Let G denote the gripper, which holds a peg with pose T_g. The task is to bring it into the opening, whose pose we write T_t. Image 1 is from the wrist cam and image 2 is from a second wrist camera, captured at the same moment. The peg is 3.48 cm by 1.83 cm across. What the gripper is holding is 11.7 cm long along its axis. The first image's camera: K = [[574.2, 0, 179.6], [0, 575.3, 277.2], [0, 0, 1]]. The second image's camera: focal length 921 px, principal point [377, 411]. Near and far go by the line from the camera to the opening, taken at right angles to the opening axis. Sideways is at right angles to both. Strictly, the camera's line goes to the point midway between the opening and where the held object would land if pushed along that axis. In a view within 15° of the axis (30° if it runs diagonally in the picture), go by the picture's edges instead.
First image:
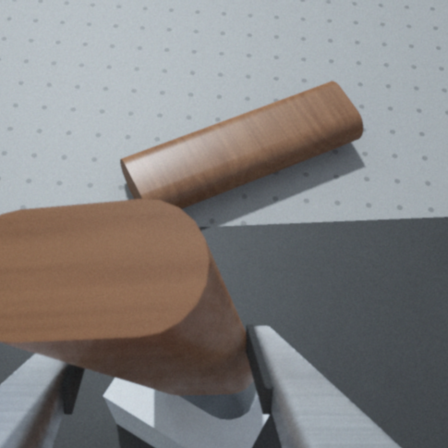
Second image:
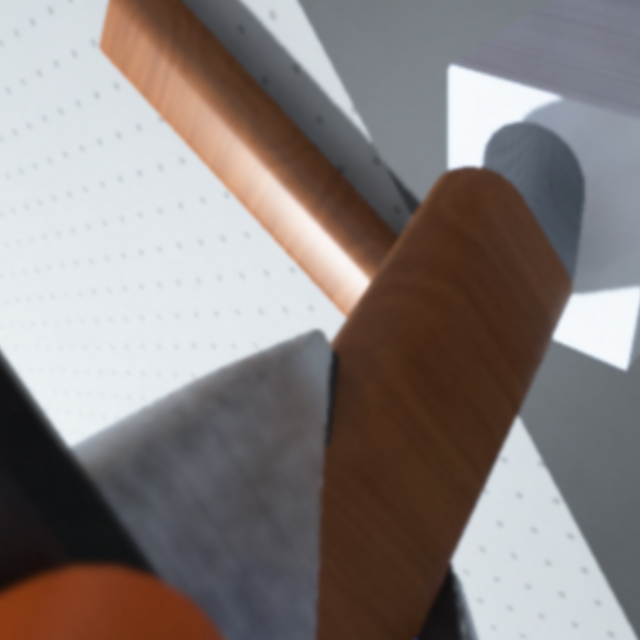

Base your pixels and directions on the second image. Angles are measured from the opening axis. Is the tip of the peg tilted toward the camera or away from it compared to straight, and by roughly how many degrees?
Away from the camera, 4°

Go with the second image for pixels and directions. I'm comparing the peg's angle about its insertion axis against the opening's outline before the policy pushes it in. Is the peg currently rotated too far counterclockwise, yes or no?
Yes.

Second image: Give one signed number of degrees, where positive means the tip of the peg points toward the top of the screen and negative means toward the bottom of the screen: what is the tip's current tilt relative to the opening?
14

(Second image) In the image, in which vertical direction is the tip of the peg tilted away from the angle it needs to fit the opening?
Up

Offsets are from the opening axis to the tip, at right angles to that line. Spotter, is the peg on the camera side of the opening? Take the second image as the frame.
No

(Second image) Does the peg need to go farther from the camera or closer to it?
Closer to the camera, by 1 mm.

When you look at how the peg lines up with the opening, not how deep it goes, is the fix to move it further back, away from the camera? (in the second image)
No

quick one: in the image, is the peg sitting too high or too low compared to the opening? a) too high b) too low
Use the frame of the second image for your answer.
b
